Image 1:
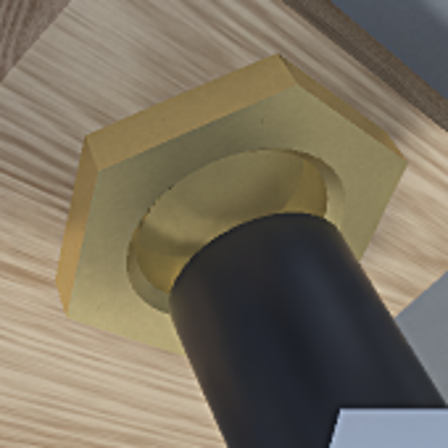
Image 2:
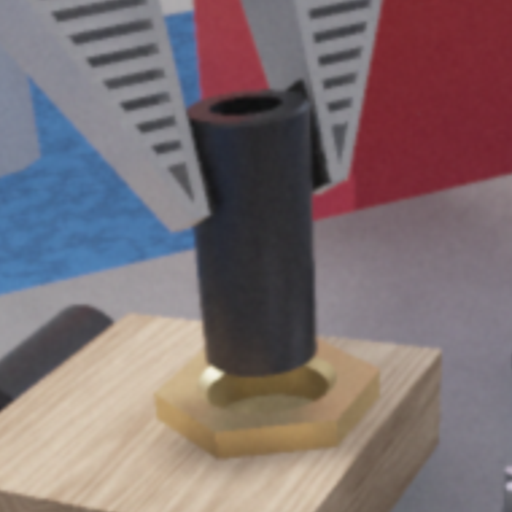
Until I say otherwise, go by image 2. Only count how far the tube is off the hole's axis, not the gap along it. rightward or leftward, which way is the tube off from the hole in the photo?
leftward

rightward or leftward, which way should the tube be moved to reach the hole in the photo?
rightward

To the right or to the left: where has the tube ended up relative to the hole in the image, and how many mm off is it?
To the left, 0.9 mm
